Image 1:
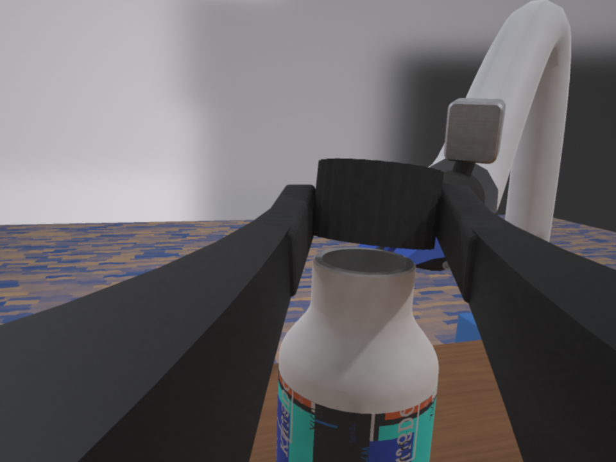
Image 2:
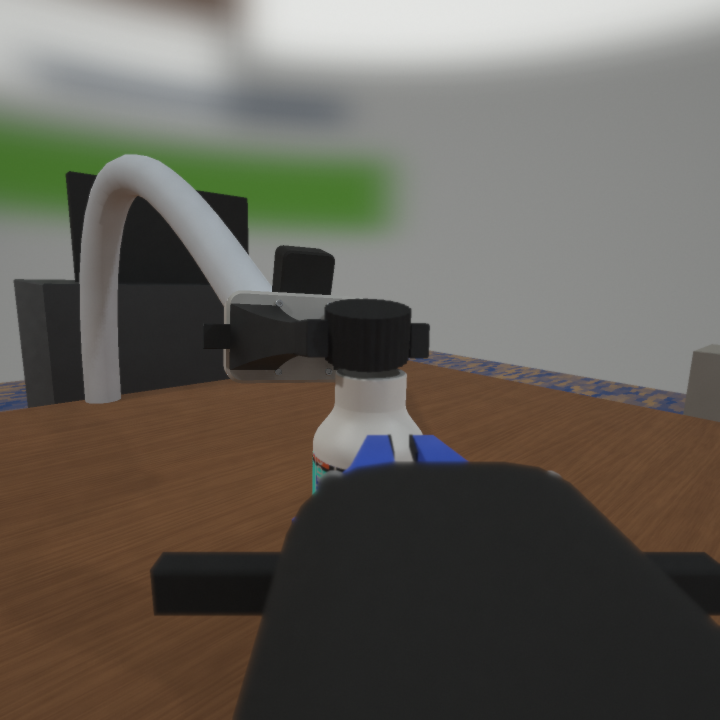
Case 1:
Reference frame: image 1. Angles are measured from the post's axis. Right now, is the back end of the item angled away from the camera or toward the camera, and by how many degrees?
Away from the camera, 9 degrees
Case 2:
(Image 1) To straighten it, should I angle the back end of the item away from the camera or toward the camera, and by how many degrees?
Toward the camera, 9 degrees
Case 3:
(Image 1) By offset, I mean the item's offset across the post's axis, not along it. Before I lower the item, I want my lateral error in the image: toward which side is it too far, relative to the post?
The right.
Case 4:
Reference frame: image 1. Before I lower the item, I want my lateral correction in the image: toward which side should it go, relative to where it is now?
The left.
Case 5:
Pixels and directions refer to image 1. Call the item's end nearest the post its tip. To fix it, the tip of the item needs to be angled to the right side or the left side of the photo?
It needs to be angled to the right side.
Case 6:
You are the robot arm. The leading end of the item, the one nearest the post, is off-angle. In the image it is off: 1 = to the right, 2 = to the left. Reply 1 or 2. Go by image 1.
2
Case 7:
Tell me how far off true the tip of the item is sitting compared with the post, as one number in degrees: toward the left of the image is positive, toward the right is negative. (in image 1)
3°
